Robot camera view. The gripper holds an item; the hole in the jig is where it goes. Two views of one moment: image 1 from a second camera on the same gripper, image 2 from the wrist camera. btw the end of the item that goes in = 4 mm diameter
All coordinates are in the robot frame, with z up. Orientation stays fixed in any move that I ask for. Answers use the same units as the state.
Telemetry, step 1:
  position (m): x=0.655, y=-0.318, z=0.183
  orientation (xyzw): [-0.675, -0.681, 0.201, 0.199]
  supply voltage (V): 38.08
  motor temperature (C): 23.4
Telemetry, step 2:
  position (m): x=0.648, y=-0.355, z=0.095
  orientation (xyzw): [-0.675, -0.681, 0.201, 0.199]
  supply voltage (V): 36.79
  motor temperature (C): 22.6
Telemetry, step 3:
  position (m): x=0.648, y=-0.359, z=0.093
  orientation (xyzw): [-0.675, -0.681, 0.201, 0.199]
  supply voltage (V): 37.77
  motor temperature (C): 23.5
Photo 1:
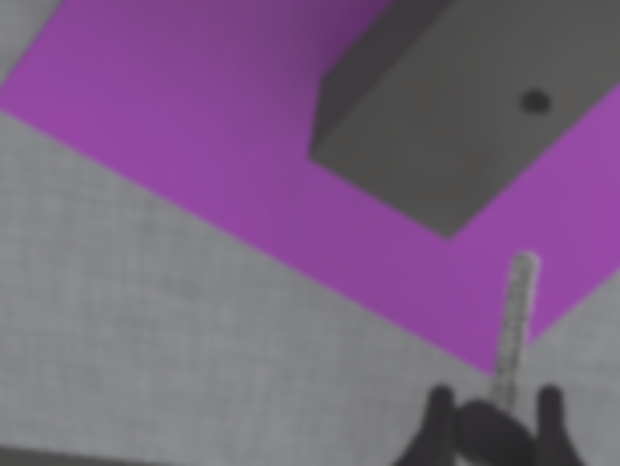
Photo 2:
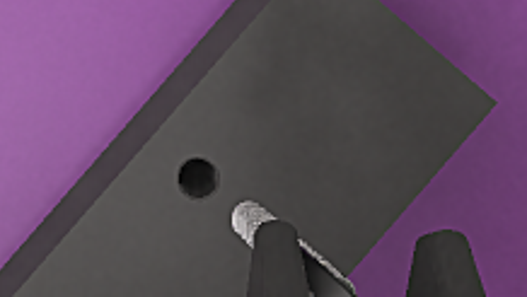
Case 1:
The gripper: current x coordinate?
0.648 m

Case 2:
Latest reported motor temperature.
23.5 C

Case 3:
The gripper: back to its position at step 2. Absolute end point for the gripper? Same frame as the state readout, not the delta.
x=0.648, y=-0.355, z=0.095
